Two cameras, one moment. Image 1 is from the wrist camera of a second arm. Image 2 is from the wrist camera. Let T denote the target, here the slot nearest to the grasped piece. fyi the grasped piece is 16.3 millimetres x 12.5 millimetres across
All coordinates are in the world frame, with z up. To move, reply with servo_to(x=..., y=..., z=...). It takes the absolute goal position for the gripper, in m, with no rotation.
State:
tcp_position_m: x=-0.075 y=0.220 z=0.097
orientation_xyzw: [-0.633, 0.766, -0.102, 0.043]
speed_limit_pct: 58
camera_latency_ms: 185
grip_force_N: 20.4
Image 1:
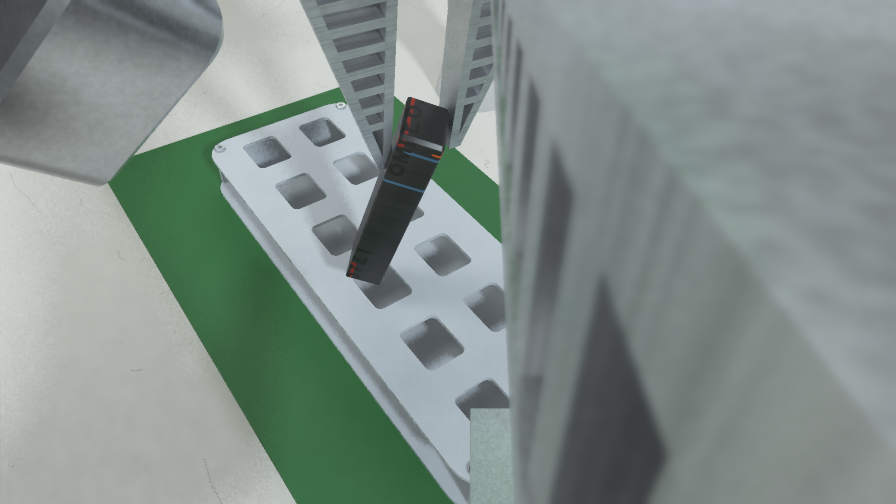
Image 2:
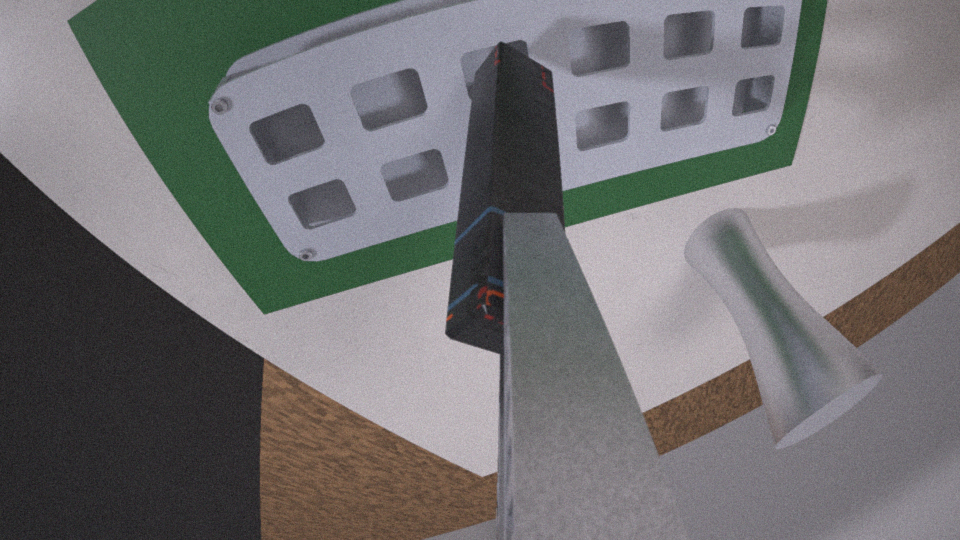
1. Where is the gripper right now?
x=-0.075 y=0.220 z=0.097

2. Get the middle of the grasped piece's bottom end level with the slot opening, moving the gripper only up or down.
servo_to(x=-0.075, y=0.220, z=0.083)

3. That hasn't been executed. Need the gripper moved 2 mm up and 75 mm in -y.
servo_to(x=-0.075, y=0.145, z=0.099)
